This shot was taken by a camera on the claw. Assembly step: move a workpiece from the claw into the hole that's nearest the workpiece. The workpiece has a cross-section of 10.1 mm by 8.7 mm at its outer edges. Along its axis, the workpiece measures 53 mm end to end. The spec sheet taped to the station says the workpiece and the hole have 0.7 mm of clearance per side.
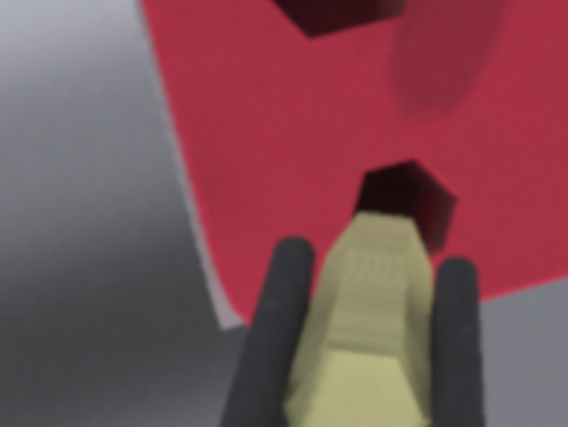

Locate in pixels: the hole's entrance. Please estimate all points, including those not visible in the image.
(403, 211)

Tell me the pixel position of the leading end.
(379, 259)

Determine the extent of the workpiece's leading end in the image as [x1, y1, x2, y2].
[335, 218, 422, 300]

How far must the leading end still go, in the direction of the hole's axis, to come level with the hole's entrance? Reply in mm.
Can't tell exactly from nearly end-on: roughly 0 to 15 mm. A look from the side would help.

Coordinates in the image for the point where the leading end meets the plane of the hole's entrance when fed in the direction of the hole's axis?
(366, 250)

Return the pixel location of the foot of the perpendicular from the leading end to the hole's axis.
(419, 218)

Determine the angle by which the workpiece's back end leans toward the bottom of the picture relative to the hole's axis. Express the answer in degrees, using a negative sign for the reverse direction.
5.3

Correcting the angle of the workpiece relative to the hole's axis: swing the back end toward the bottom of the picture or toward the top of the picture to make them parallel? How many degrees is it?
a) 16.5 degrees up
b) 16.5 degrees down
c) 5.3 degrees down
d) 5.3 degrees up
d

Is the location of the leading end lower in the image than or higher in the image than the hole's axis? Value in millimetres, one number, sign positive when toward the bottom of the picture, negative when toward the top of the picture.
4

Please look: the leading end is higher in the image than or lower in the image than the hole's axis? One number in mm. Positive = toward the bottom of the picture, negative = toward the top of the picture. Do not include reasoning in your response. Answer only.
4

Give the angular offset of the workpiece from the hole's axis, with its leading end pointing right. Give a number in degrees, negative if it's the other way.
9.3

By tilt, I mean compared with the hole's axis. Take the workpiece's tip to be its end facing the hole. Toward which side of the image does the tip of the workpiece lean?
Right

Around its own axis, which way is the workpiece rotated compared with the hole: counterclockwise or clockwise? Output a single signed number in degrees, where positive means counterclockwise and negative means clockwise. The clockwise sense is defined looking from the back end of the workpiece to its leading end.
-21.4
